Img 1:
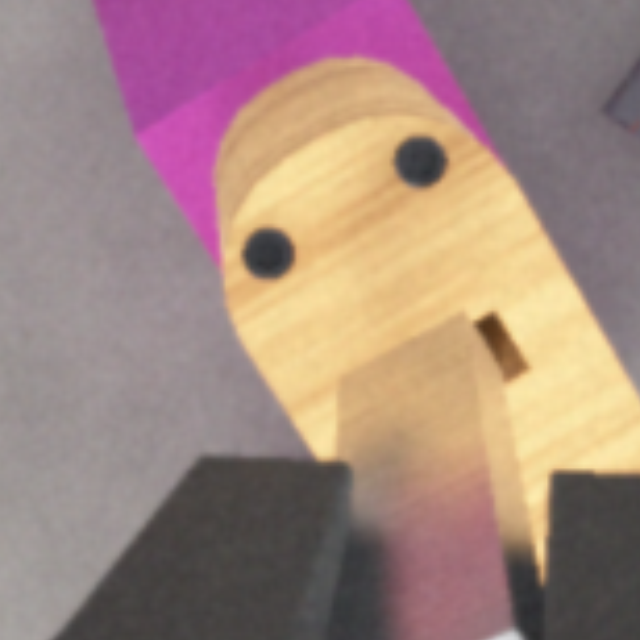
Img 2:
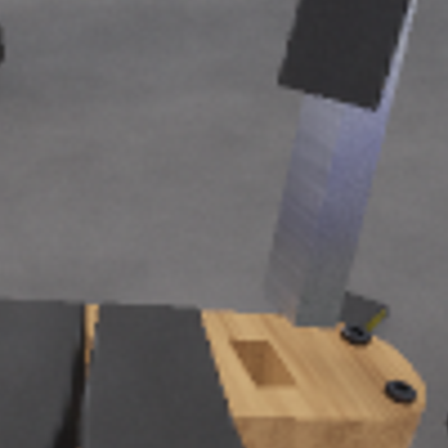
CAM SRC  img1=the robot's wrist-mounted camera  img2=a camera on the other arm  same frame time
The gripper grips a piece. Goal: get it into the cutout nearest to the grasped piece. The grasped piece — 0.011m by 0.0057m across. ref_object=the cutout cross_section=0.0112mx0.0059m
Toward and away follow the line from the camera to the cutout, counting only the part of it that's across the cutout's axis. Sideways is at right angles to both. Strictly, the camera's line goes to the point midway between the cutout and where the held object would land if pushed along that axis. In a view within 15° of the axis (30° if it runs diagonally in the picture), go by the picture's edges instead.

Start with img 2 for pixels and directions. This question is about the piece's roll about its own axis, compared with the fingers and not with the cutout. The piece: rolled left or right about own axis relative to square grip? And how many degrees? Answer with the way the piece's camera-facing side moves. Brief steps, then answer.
Across its tip, its midline runs from (277, 309) to (318, 311)
Square in the fingers, that would run from (275, 304) to (320, 315)
So it's rolled about 30° right
Answer: right, 30°

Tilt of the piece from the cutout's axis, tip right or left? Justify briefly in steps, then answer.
Tip at (297, 310)
20 mm back along its center line: (333, 156)
If it were straight, that would be at (343, 164)
The difference has a component of 11.9 px left
At about 8.48 px/mm, that's 11.9 / 8.48 = 1.4 mm
Its tail end leans asin(1.4 / 20) = 4° that way, so its tip points right
Answer: right

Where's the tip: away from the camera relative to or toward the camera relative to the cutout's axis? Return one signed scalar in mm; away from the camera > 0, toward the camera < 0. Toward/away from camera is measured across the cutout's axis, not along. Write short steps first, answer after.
Img 2: tip at (297, 310), cutout at (263, 363)
Img 1: tip at (419, 374), cutout at (453, 375)
Let g be the gap along the axis, d the offset away from img 2's camera, and s the offset to the right in img 2
s ≈ 2.2 mm
In img 2 it looks 7.6 mm out along the axis: 0.88 g + 0.48 d = 7.6
In img 1 it looks -2.2 mm across the axis (right is positive): -0.9 d + 0.43 s = -2.2
Solving: g = 6.7 mm, d = 3.5 mm
Answer: 3.5

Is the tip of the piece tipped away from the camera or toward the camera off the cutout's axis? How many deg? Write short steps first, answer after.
Tip at (297, 310)
20 mm back along its center line: (333, 156)
If it were straight, that would be at (343, 164)
The difference has a component of 5.4 px away from the camera
At about 2.65 px/mm, that's 5.4 / 2.65 = 2.0 mm
Its tail end leans asin(2.0 / 20) = 6° that way, so its tip points toward the camera
Answer: toward, 6°
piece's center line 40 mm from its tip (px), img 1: (438, 618)
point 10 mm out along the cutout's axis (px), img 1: (472, 411)
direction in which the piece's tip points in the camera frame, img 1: [-0.07, -0.40, 0.92]
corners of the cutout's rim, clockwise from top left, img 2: (227, 338), (269, 341), (300, 388), (256, 387)
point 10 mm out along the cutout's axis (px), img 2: (283, 294)
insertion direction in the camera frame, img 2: [-0.20, 0.86, 0.46]
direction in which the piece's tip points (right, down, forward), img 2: [-0.16, 0.92, 0.36]
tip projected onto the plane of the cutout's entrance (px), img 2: (283, 355)
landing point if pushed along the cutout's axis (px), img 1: (409, 350)

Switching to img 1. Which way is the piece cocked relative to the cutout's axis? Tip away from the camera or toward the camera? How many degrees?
toward, 1°

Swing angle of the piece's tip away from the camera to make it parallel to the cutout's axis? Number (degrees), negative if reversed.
1
